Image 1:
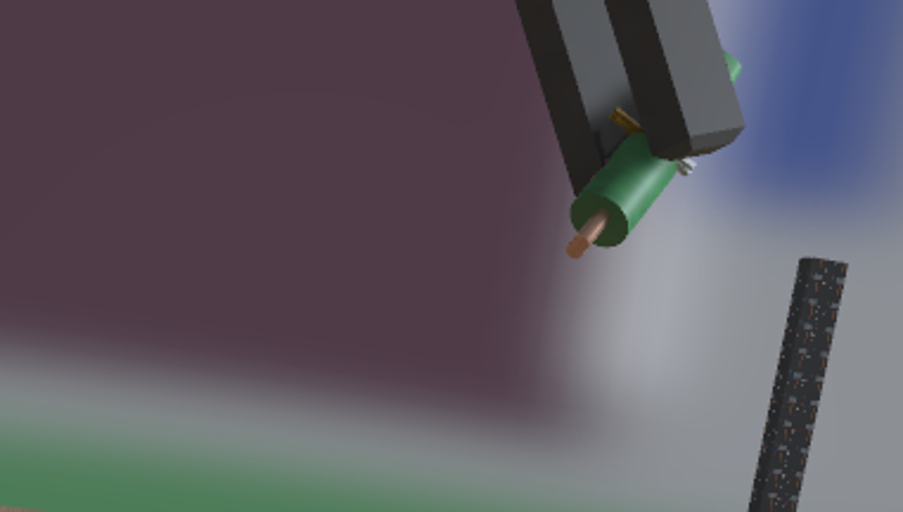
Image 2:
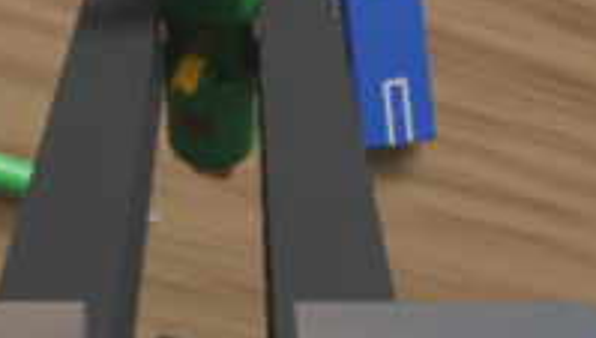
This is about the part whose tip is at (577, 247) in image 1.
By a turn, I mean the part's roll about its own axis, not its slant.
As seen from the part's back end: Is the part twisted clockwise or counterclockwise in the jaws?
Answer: Clockwise
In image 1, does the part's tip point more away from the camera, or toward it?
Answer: Toward
